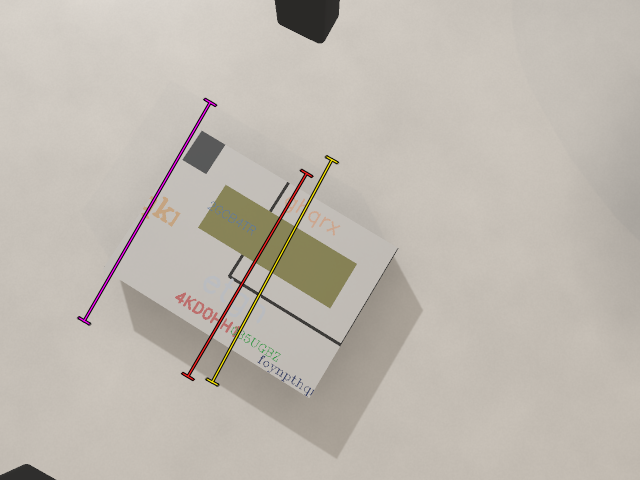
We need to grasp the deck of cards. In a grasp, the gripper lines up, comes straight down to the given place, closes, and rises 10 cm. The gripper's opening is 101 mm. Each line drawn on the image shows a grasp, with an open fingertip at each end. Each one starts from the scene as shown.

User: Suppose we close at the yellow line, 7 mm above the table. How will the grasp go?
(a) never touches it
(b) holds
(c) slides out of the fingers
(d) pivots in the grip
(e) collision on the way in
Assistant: b

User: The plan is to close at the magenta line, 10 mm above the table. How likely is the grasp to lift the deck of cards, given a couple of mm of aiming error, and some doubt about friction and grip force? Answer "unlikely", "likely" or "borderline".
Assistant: likely
